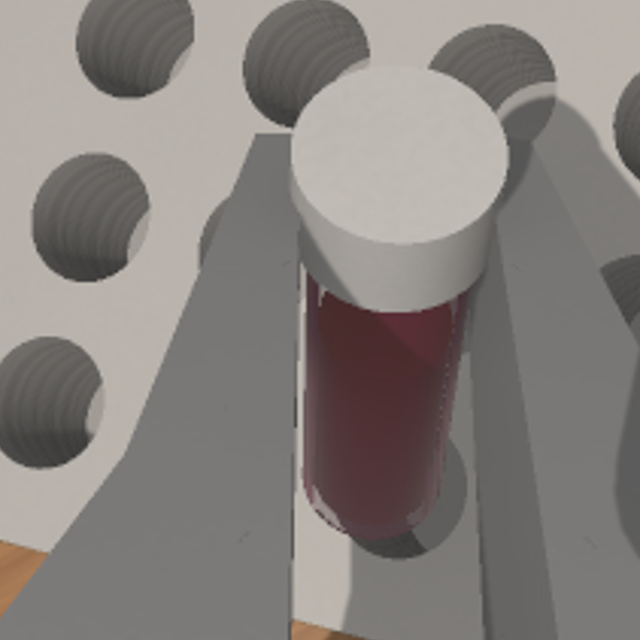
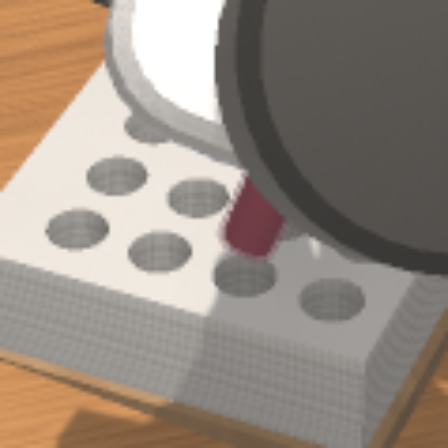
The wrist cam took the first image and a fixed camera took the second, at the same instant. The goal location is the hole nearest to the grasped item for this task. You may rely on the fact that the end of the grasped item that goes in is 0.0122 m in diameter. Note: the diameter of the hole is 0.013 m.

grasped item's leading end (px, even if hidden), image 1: (371, 480)
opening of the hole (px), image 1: (398, 487)
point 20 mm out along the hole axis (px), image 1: (323, 472)
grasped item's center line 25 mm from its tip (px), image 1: (383, 339)
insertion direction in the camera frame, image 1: [0.34, 0.17, 0.93]
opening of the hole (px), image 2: (244, 275)
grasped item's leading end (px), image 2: (243, 247)
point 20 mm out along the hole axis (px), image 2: (243, 198)
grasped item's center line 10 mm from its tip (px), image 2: (263, 203)
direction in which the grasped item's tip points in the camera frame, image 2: [-0.35, 0.84, 0.42]
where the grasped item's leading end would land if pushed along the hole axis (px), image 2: (244, 275)
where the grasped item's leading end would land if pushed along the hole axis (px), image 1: (396, 485)

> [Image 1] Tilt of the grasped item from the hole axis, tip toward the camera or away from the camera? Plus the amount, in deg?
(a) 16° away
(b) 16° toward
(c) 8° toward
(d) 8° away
a

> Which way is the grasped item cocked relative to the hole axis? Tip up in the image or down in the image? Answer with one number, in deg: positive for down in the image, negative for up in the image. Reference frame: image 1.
26

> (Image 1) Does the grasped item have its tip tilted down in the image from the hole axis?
yes

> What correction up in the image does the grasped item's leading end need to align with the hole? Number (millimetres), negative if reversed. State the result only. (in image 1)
0

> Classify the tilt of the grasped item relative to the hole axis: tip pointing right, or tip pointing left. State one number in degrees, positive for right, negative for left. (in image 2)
-23

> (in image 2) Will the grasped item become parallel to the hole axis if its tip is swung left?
no
